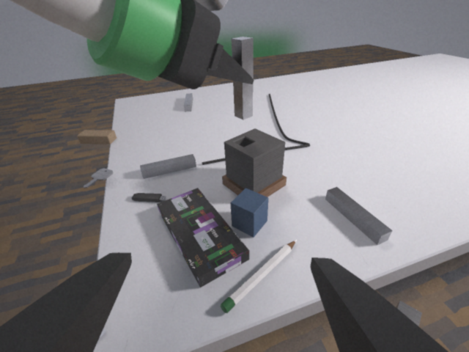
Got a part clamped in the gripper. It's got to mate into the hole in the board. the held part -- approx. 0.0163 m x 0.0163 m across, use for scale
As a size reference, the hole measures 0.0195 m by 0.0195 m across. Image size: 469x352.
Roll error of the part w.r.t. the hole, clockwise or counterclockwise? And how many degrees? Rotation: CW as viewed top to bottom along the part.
Can't tell exactly from this view: somewhere between 4 degrees clockwise and 32 degrees counterclockwise. I'd look again from closer, or from another side.

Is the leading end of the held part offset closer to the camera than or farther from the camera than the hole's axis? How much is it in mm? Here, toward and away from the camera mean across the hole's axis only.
Unclear from this view: probably between 8.0 mm closer and 4.0 mm farther. I'd look again from closer, or from another side.

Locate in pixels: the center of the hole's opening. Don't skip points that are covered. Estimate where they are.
(244, 141)

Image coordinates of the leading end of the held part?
(243, 116)

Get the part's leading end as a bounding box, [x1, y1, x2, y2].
[234, 112, 252, 120]

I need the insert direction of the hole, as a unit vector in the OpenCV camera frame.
[0.04, 0.81, 0.59]

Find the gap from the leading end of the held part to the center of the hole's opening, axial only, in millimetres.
35.4 mm

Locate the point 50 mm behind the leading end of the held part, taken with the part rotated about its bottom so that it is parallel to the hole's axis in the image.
(242, 74)

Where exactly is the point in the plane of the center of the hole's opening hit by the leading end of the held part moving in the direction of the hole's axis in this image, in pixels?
(244, 141)
